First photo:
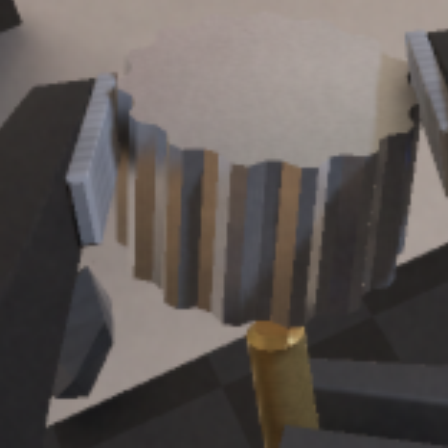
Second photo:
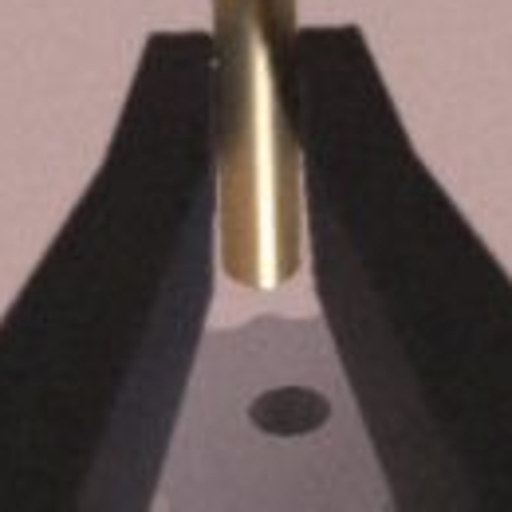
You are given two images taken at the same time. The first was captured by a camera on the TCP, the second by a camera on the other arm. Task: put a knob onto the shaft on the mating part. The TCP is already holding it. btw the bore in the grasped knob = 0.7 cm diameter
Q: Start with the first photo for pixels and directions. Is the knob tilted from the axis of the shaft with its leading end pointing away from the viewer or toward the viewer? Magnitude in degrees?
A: 5° away

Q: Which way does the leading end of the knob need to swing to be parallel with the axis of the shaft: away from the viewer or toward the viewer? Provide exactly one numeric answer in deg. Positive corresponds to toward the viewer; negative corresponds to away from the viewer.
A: 5

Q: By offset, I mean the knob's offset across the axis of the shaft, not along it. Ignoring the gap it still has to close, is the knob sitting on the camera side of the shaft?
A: Yes

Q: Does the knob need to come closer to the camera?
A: No.

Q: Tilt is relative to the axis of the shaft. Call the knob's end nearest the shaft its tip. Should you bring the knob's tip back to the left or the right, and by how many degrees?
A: The right, 11°

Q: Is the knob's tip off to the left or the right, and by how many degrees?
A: The left, 11°

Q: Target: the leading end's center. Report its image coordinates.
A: (260, 232)

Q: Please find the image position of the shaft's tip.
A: (274, 324)

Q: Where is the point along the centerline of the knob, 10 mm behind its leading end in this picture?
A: (265, 154)

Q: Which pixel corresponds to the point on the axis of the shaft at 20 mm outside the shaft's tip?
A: (250, 171)

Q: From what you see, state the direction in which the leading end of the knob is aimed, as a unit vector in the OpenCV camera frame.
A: [-0.06, 0.88, 0.47]

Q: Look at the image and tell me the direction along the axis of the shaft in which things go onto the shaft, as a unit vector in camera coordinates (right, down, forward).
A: [0.13, 0.91, 0.39]

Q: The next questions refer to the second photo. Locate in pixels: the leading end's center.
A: (289, 410)

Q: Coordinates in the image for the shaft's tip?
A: (261, 269)

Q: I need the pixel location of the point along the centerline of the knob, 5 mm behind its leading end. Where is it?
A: (293, 468)

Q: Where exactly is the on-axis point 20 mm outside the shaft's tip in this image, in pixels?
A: (266, 468)

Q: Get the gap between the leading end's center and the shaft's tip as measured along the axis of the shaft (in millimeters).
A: 13.6

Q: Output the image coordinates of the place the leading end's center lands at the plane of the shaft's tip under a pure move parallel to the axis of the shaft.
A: (286, 273)

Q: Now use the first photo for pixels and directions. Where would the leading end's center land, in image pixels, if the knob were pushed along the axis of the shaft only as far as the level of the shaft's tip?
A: (276, 335)

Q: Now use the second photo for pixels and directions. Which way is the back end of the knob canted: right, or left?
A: It's canted right.

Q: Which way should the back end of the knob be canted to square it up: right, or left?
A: It should be canted left.

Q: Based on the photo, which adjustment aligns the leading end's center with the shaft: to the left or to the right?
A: left
